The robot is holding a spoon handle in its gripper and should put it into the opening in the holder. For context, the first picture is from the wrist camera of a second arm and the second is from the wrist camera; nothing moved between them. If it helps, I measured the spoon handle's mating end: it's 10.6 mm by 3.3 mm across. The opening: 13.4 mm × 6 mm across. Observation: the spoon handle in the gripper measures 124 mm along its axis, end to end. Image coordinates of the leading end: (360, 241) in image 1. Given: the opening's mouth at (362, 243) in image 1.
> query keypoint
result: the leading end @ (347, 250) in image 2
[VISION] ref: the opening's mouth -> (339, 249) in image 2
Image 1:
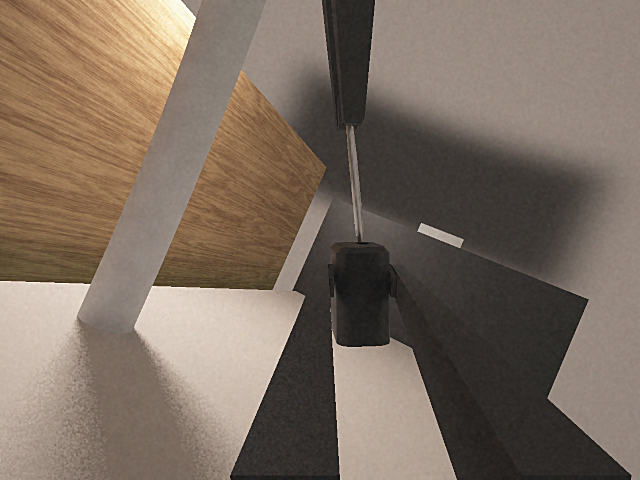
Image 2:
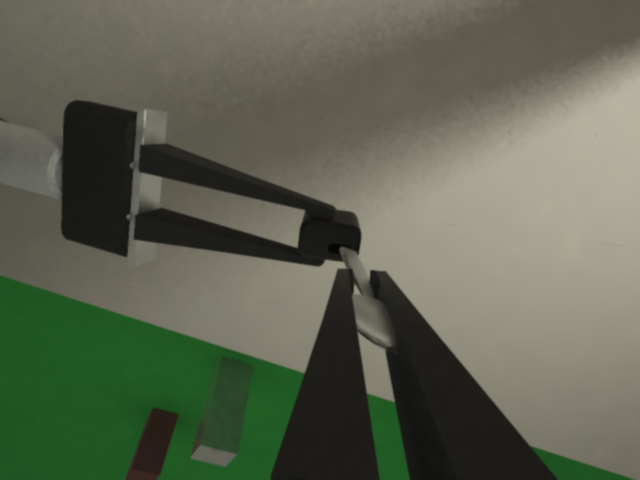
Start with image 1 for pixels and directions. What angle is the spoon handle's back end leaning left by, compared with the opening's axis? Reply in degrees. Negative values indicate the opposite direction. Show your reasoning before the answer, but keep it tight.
Leading end at (360, 241)
50 mm back along its center line: (350, 137)
If it were straight, that would be at (359, 136)
The difference has a component of 8.9 px left
At about 2.11 px/mm, that's 8.9 / 2.11 = 4.2 mm
Its back end leans asin(4.2 / 50) = 5° that way, so its leading end points right
Answer: +5
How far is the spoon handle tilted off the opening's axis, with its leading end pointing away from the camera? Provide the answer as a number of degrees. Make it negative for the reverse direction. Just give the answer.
-3
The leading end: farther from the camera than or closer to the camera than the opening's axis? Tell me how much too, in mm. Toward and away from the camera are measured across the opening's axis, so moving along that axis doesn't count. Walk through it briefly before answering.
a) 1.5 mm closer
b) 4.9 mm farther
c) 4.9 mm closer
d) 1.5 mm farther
Image 1: leading end at (360, 241), opening at (362, 243)
Image 2: leading end at (347, 250), opening at (339, 249)
Let g be the gap along the axis, d the offset away from image 1's camera, and s the offset to the right in image 1
s ≈ -0.9 mm
In image 1 it looks 0.7 mm out along the axis: 1.0 g + 0.07 d = 0.7
In image 2 it looks 4.9 mm across the axis (right is positive): 0.94 d - 0.34 s = 4.9
Solving: g = 0.4 mm, d = 4.9 mm
Answer: b
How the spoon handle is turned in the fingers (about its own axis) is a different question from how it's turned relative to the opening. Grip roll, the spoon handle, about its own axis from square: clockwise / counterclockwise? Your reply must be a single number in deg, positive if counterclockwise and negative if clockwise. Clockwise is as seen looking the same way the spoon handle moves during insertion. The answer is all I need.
-19
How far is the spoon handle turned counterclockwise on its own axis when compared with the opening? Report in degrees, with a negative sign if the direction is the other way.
-15
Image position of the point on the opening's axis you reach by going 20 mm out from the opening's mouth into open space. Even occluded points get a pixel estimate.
(362, 200)
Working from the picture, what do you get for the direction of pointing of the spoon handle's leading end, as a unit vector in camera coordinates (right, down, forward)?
[0.09, 1.00, -0.01]
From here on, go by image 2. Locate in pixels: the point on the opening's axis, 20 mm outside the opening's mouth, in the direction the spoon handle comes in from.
(339, 260)
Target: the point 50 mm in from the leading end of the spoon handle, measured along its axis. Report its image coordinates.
(358, 275)
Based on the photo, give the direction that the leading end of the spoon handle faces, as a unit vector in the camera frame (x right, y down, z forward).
[-0.04, -0.19, 0.98]
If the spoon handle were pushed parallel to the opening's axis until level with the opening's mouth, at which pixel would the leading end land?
(347, 250)
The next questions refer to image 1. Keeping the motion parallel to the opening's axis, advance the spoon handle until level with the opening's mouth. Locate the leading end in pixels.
(360, 242)
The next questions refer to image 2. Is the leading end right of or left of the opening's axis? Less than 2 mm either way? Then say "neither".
right
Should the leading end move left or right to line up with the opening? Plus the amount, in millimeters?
left, 4.8 mm
